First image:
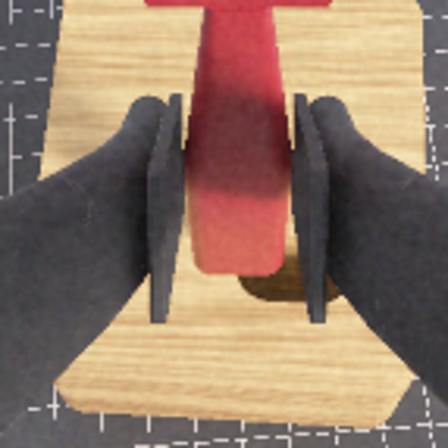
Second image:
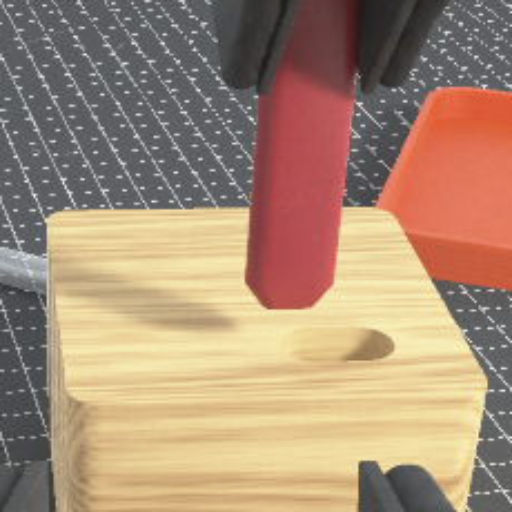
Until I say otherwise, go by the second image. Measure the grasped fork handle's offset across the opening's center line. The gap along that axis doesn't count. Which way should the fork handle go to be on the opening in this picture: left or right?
right

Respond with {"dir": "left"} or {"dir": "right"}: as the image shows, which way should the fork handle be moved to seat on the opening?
{"dir": "right"}

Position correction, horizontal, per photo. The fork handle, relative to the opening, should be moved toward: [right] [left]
Right

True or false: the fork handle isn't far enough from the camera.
True
